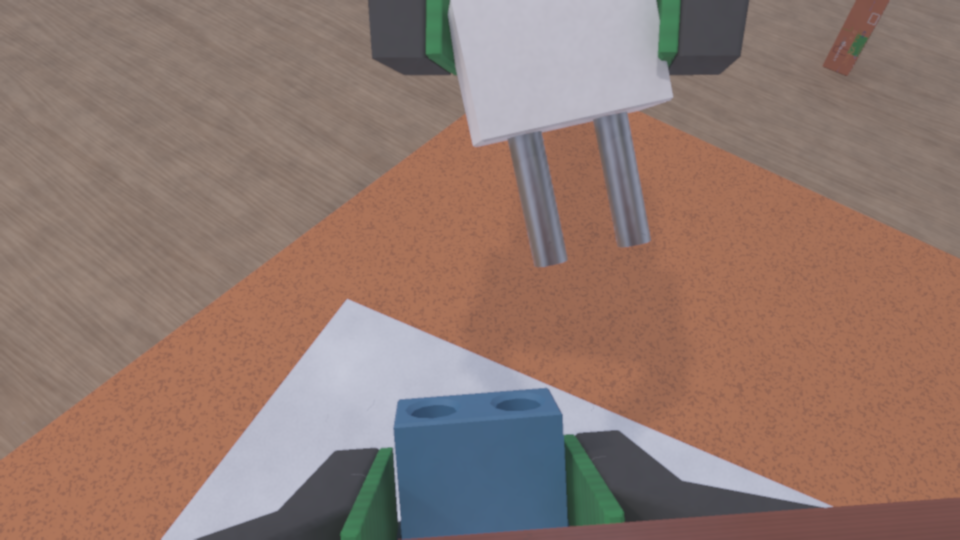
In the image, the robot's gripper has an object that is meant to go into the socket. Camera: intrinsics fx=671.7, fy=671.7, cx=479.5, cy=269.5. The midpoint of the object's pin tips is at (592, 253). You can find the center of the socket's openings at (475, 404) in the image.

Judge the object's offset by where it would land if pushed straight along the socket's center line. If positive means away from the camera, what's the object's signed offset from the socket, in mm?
+3 mm
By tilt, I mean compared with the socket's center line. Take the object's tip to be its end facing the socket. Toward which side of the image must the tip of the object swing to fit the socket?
Left
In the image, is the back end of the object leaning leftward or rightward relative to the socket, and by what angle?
Leftward, 9°
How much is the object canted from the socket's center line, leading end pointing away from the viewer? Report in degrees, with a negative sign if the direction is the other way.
1
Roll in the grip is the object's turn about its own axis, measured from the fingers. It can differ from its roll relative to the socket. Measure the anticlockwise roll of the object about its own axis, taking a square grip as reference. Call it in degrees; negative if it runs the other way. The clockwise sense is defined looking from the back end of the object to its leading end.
16
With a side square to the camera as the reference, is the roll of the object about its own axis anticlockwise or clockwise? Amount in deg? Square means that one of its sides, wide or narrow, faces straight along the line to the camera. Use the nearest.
Anticlockwise, 13 deg
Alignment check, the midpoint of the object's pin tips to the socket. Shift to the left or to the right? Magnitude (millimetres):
Left, 17 mm
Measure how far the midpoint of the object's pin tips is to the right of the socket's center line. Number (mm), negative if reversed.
17
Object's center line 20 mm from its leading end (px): (564, 109)
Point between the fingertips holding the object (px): (551, 66)
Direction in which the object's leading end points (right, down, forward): [0.22, 0.96, 0.15]
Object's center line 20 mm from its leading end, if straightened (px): (587, 106)
